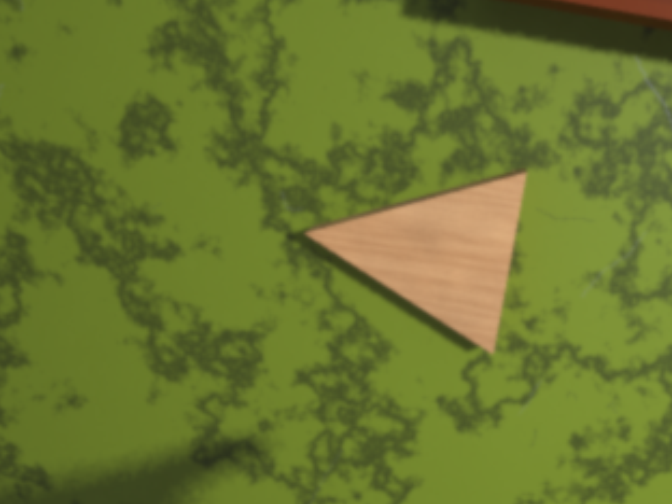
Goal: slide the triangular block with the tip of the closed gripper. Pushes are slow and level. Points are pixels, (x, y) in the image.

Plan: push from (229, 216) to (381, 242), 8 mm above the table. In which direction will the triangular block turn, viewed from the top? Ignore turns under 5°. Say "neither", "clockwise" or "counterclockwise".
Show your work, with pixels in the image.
In the image, it goes mostly right.
The center of mass is at (443, 252).
The push's line passes through the center of mass.
Pushing right, through the center of mass, slides it with almost no turn.
Answer: neither
